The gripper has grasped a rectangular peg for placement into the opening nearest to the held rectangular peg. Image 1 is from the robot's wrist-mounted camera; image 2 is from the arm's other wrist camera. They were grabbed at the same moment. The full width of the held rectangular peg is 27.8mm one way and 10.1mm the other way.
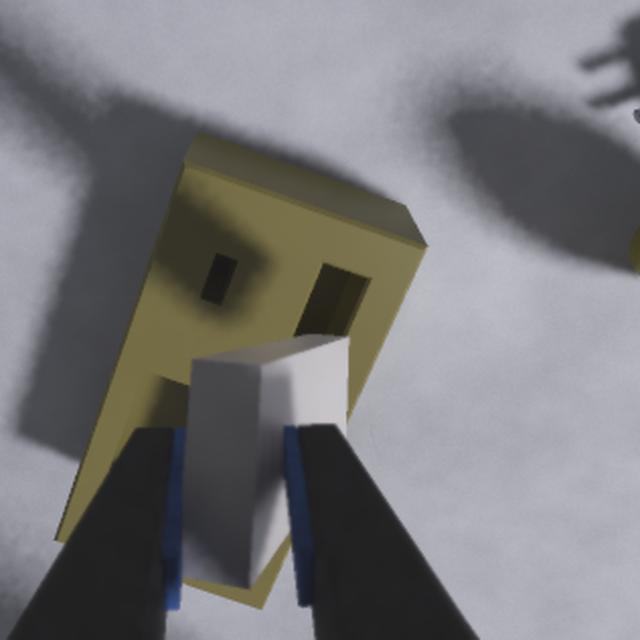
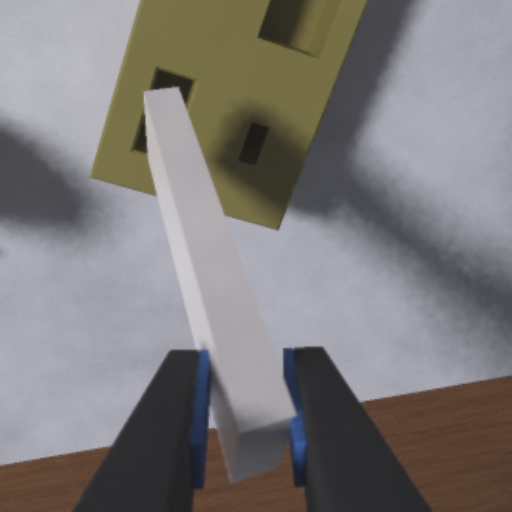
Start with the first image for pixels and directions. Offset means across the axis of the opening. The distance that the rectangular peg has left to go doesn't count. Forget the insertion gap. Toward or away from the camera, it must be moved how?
Toward the camera
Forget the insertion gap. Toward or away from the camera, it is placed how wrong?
Too far away from the camera
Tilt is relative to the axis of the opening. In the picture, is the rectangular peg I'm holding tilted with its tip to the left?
No
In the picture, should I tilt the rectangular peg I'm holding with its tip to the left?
Yes
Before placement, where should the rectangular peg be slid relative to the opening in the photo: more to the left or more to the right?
It should be slid more to the right.
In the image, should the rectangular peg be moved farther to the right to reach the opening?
Yes
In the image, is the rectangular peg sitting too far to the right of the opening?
No
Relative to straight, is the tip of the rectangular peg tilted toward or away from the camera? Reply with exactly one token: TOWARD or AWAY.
AWAY
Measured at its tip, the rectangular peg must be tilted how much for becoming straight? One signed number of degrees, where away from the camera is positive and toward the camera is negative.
-27.9°
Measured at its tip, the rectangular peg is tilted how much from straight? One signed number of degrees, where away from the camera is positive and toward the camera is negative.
+27.9°
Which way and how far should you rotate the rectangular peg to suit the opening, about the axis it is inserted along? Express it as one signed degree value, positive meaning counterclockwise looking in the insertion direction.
-20.1°
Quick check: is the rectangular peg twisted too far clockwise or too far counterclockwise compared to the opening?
counterclockwise
